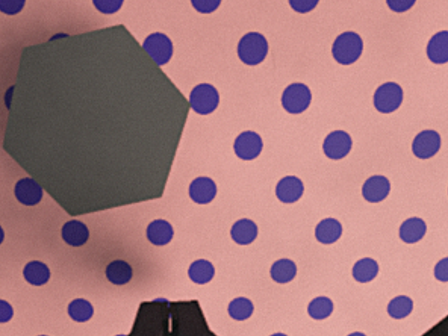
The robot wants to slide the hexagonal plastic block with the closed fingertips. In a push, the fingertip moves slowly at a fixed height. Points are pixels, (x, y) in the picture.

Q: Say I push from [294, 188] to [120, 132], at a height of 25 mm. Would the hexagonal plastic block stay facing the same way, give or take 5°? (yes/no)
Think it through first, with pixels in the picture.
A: In the picture, it goes mostly left.
The center of mass is at [103, 125].
The push's line passes through the center of mass.
Pushing left, through the center of mass, slides it with almost no turn.
Answer: yes
